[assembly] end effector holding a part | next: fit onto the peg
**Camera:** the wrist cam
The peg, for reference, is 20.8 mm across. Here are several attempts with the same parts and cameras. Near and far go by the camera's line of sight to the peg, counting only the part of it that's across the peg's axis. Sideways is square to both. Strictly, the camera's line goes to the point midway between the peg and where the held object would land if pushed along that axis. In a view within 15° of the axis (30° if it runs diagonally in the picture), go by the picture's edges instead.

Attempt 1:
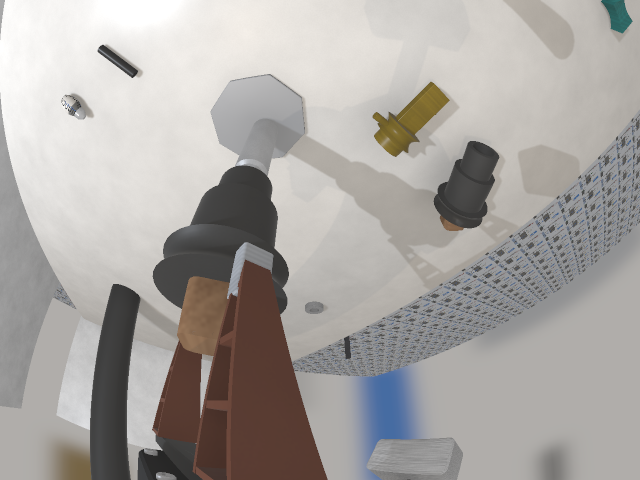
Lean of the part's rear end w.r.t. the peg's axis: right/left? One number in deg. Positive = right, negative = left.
0
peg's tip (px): (249, 175)

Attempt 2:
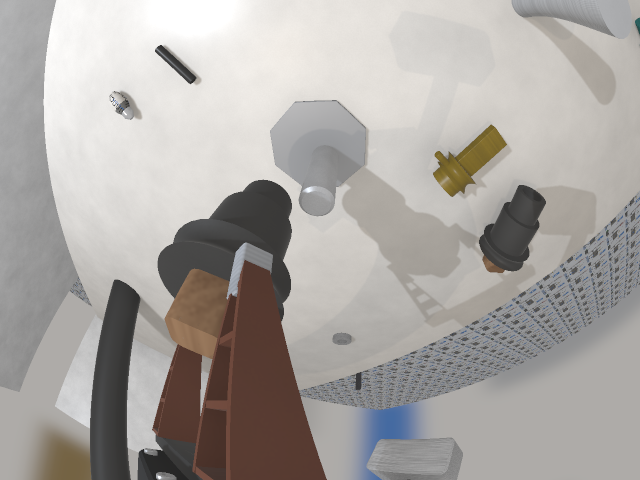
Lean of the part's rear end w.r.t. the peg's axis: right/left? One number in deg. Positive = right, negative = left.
-3
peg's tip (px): (316, 203)
